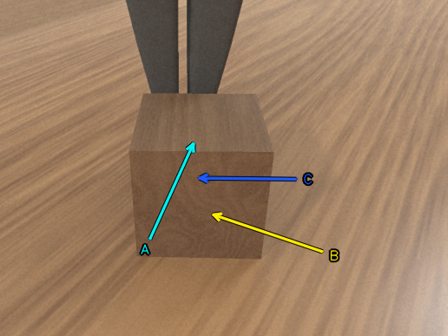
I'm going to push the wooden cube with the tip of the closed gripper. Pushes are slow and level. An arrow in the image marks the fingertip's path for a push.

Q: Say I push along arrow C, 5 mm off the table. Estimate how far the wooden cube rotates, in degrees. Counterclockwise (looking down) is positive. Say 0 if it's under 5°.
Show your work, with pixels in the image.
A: The push goes from (295, 179) to (199, 178).
In the image, it goes mostly left.
The center of mass is at (199, 171). Projected to the push's height, it's at (198, 208).
The push's line passes above the center of mass.
Pushing left, above the center of mass, turns it counterclockwise.
Answer: 44
